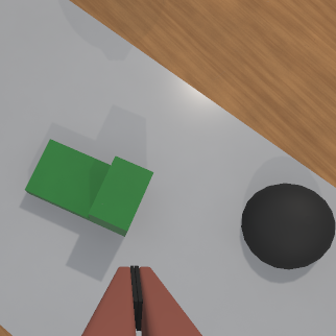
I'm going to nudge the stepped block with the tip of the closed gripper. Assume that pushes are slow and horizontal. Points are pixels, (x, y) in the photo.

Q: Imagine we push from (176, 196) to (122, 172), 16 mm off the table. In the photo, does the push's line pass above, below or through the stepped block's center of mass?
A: Above it

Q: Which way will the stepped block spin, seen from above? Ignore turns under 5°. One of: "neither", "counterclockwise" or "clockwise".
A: counterclockwise
